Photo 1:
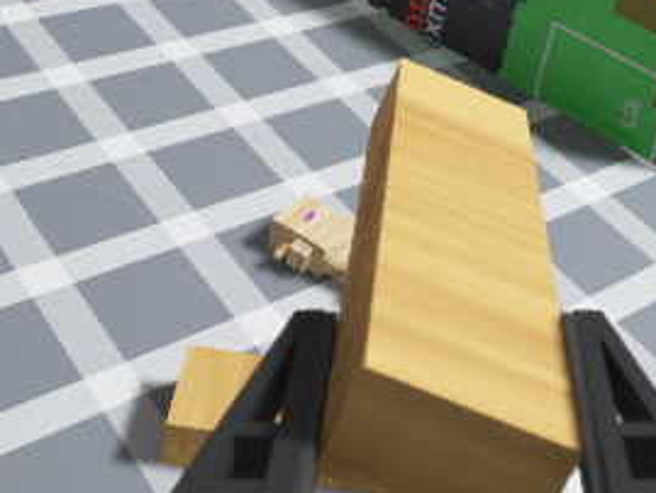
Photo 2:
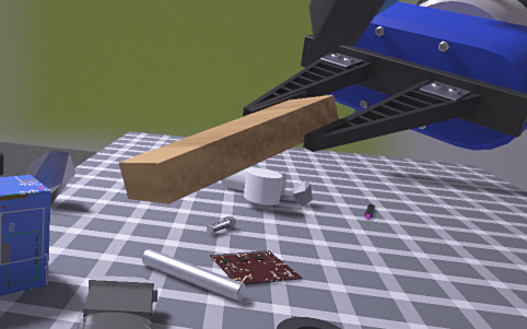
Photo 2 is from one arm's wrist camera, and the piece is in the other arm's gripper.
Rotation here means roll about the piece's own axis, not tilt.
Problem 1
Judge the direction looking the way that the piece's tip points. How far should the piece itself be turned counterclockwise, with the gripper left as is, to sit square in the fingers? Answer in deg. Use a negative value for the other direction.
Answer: 24
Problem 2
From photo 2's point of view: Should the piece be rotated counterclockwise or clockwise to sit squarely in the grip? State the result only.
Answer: Clockwise
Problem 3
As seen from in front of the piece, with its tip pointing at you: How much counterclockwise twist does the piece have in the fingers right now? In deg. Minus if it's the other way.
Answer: 24
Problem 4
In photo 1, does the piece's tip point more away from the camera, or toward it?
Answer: Away
